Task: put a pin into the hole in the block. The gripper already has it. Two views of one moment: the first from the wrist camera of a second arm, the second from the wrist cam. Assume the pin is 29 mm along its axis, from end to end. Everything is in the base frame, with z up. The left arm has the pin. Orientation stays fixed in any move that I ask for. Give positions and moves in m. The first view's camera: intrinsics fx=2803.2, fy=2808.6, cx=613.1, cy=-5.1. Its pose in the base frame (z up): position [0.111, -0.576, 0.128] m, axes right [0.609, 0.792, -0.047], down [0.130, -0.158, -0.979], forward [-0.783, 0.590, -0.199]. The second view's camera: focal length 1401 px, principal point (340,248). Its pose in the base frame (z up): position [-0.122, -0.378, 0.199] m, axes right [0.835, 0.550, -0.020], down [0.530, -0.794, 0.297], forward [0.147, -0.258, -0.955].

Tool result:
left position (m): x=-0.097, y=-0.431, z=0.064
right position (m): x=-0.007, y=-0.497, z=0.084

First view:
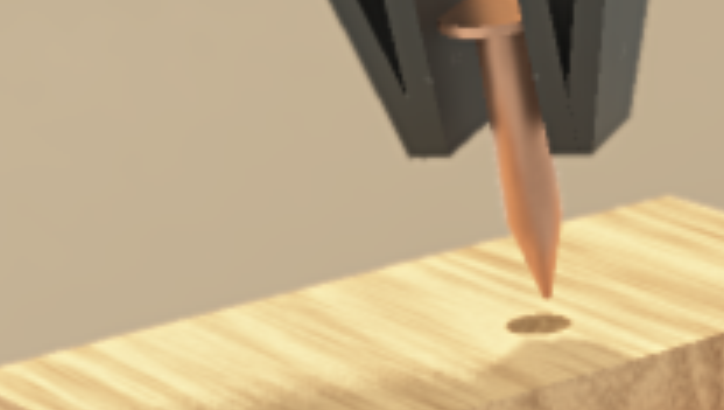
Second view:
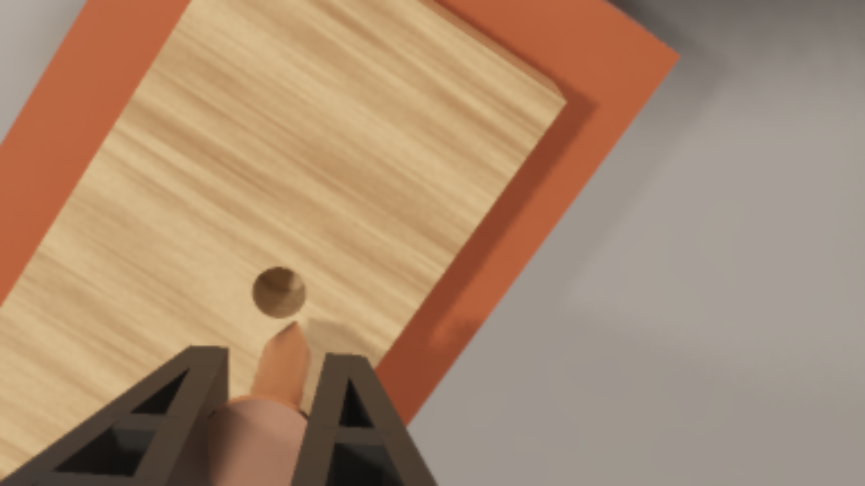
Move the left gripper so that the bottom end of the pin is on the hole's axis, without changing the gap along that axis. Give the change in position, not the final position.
x=-0.003, y=0.001, z=0.000
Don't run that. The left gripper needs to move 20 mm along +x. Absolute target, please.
x=-0.077, y=-0.431, z=0.064
